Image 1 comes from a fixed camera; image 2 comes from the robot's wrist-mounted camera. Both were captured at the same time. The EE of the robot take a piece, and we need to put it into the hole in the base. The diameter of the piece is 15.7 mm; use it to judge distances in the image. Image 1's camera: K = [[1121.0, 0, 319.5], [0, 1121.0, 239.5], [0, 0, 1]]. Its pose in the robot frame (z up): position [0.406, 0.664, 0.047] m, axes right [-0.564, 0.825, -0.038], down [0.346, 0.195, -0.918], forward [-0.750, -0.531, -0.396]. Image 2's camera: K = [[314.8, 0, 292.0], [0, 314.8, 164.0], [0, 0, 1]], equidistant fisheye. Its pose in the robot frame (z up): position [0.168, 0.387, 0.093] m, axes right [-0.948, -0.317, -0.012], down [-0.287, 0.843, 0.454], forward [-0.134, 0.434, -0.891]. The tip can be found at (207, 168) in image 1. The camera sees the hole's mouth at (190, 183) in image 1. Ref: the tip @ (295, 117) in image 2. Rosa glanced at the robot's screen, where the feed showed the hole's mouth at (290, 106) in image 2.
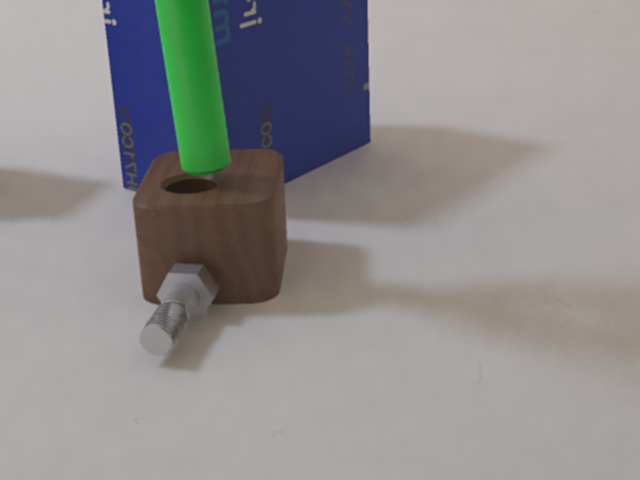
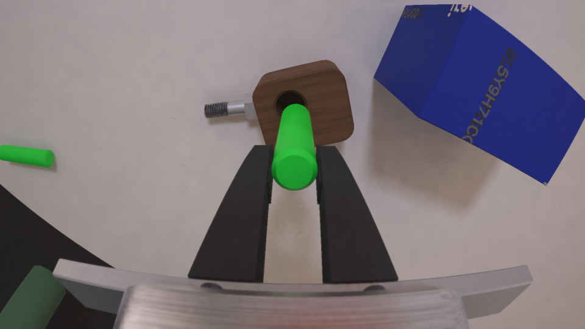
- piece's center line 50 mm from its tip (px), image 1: (183, 13)
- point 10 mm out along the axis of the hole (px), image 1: (188, 153)
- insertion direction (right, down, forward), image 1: [0.04, 0.92, 0.40]
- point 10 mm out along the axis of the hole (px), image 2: (290, 112)
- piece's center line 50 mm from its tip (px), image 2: (295, 148)
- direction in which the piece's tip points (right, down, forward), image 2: [0.02, -0.39, 0.92]
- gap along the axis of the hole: 4.0 mm
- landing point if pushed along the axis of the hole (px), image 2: (295, 114)
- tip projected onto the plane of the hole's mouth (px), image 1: (208, 180)

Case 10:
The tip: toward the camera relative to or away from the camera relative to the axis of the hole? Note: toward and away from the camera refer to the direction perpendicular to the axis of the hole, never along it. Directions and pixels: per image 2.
away

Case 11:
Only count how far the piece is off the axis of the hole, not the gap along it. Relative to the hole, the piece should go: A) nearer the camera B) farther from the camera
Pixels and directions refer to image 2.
A

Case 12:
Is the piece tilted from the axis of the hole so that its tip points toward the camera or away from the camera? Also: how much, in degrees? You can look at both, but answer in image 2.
away, 4°

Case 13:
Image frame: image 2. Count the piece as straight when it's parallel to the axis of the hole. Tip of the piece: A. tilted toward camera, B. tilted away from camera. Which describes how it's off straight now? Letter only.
B

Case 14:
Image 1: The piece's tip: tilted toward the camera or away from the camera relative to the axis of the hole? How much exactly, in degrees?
toward, 1°

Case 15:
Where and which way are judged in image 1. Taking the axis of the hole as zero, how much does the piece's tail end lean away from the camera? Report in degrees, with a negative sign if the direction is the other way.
1
